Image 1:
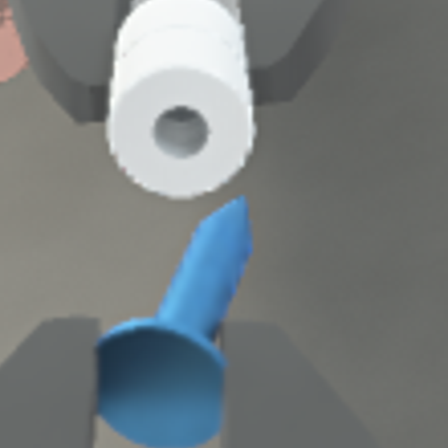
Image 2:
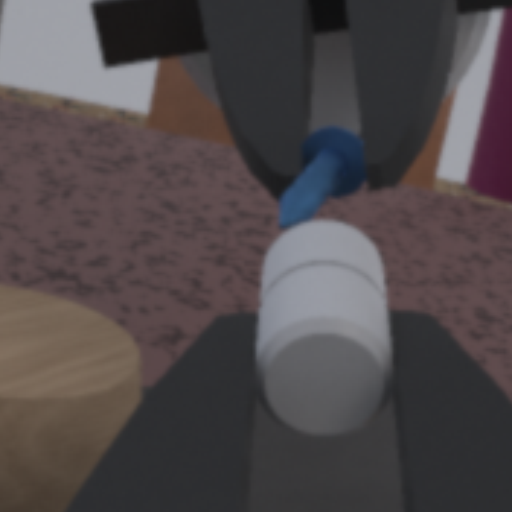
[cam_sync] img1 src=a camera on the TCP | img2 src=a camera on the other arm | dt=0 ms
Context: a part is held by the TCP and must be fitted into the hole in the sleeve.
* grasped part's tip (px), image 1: x=242, y=198
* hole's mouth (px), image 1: x=180, y=132
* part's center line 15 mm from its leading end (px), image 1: x=201, y=290
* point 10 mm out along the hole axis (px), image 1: x=181, y=174
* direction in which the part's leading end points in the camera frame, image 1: [0.26, -0.52, 0.81]
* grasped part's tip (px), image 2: x=281, y=227
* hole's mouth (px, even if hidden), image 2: x=322, y=274
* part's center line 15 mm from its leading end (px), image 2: x=311, y=189
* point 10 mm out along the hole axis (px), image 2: x=322, y=237
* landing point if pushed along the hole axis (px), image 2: x=277, y=280
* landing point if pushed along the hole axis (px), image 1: x=236, y=134
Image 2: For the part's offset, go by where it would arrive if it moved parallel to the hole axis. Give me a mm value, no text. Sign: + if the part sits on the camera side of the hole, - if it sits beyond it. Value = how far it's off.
-1.0
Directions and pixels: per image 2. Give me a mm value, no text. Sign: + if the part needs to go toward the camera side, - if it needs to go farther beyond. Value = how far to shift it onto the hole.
1.0
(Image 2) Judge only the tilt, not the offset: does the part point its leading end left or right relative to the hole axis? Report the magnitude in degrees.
15 degrees left
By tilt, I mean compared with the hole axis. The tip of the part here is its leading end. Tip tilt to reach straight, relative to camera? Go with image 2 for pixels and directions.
3° away from the camera.
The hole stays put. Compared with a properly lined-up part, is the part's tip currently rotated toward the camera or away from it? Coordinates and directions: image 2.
The tip is rotated 3° toward the camera.
